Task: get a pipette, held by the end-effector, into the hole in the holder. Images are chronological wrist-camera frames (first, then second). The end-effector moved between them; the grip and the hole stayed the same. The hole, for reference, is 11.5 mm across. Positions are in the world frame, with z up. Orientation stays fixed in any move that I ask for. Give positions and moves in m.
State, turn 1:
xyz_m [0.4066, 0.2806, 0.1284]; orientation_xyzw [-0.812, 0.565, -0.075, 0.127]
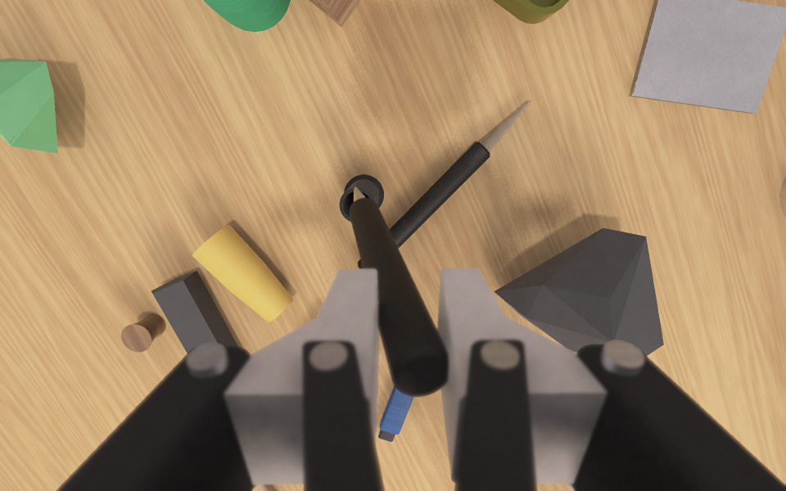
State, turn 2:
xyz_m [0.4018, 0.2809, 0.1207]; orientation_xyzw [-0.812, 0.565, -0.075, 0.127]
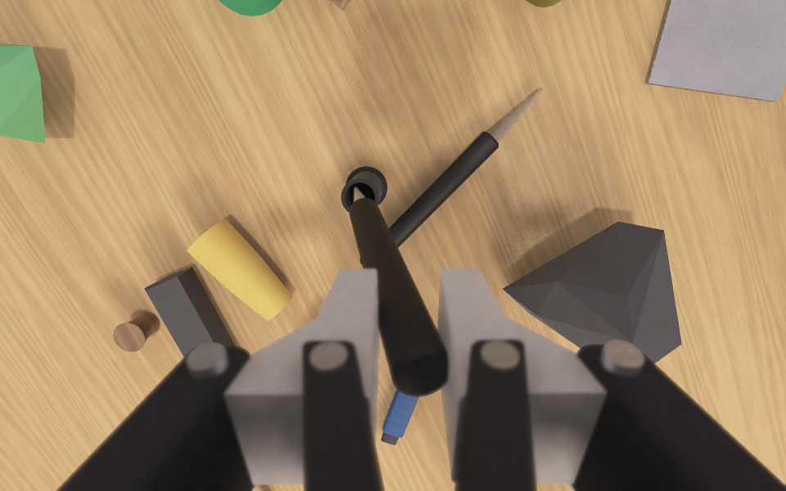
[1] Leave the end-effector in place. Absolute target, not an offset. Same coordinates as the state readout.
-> [0.4018, 0.2809, 0.1207]
